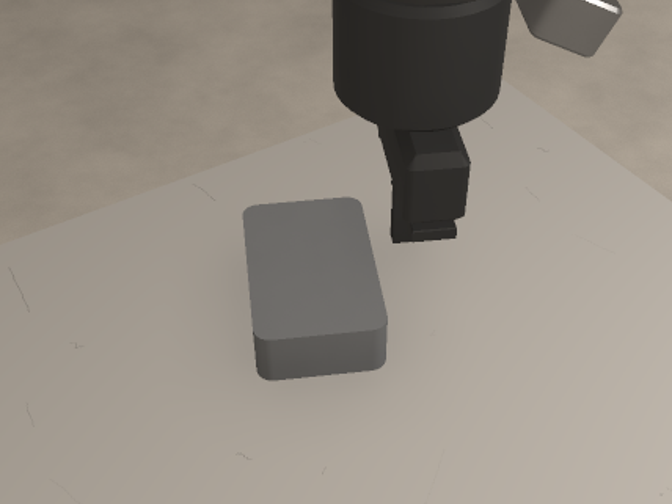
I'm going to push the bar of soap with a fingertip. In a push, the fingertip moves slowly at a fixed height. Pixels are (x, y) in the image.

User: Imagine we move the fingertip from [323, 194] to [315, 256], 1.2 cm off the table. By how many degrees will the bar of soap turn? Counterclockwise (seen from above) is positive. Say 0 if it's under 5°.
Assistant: 0

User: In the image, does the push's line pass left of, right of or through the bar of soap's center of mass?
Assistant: Through it

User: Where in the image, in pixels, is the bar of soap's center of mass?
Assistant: [311, 283]
